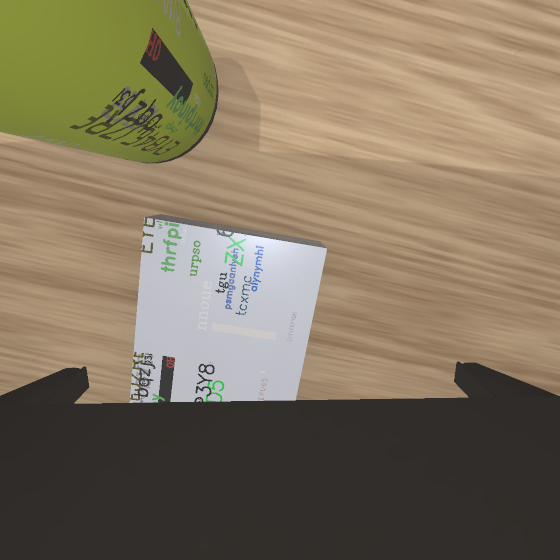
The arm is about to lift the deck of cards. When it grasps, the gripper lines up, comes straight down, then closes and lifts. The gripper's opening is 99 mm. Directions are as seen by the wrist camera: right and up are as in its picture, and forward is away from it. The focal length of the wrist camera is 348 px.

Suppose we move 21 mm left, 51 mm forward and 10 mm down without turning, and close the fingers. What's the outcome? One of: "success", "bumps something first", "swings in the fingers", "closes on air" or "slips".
success
